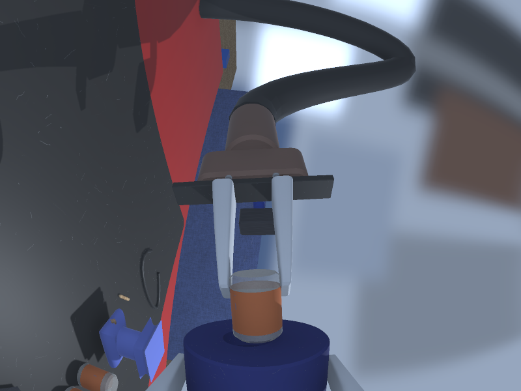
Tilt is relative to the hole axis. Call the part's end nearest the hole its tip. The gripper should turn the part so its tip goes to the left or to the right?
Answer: So the tip goes to the left.
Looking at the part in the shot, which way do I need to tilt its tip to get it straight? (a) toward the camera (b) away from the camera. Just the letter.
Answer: a
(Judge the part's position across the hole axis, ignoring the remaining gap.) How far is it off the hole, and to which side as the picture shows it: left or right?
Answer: 5 mm to the right
